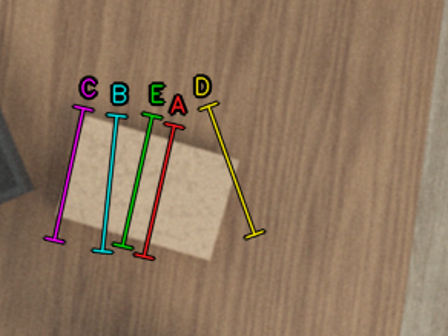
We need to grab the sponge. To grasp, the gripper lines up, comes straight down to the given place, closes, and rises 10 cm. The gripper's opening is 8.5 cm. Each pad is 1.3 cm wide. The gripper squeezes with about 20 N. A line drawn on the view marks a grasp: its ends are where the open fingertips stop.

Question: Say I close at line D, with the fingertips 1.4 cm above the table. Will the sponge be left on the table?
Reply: Yes.
